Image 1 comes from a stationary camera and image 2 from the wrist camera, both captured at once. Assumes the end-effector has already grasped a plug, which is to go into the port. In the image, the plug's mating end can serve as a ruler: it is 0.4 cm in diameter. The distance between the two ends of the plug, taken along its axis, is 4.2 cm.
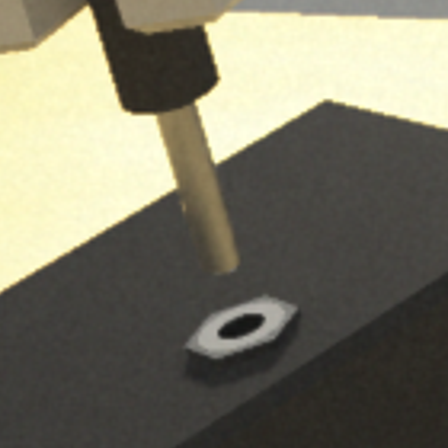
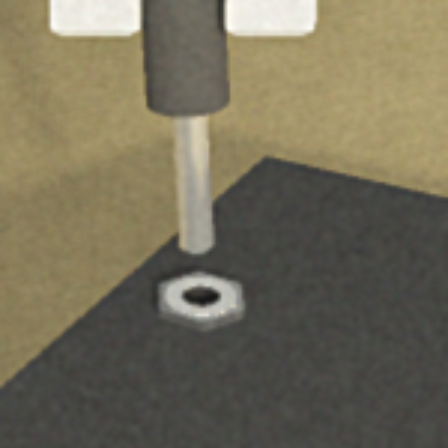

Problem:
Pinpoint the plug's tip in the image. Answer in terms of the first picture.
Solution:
[223, 268]

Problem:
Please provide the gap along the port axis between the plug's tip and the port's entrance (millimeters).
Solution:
6.2 mm

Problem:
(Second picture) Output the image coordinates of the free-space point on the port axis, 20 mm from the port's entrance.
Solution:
[202, 136]

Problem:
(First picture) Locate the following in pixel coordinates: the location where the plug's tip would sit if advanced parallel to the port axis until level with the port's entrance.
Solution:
[245, 327]

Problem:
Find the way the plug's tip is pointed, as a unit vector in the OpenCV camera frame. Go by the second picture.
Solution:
[0.06, 0.97, 0.23]

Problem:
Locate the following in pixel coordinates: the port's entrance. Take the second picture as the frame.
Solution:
[201, 296]

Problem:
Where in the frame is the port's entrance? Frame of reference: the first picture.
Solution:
[241, 326]

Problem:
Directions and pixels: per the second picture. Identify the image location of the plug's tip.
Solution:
[196, 247]

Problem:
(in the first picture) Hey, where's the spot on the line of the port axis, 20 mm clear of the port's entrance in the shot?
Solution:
[170, 133]

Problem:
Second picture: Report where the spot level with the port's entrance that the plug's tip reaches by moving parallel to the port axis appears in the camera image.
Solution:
[196, 295]

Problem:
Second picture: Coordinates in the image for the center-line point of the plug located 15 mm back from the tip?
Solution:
[189, 126]

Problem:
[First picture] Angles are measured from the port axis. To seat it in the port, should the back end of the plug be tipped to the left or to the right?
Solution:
left

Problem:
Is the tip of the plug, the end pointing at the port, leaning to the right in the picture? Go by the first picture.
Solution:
No
